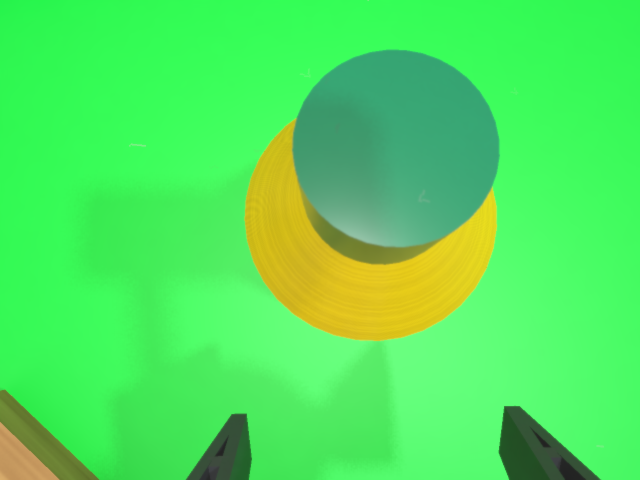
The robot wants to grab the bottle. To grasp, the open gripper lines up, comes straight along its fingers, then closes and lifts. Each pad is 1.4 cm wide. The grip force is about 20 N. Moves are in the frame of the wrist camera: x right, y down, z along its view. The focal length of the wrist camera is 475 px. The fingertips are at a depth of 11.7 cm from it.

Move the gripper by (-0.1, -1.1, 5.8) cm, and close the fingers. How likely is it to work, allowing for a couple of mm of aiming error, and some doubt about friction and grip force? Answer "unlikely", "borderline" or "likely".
unlikely
